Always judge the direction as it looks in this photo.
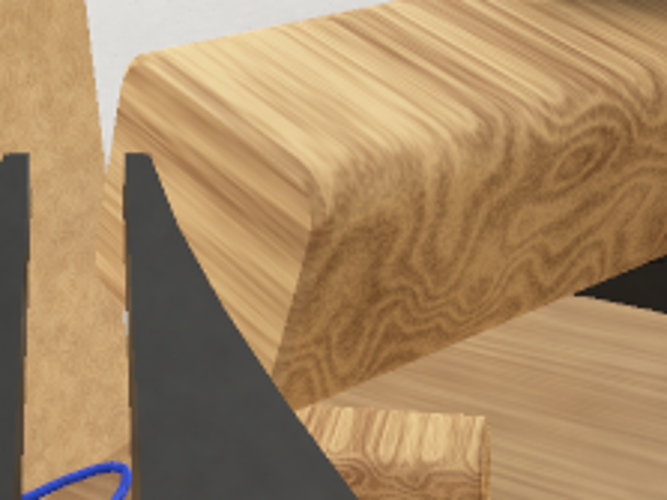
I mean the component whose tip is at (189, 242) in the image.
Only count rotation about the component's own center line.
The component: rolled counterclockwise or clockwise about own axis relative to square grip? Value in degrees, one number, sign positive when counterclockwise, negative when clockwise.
-19.8
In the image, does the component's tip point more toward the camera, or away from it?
toward
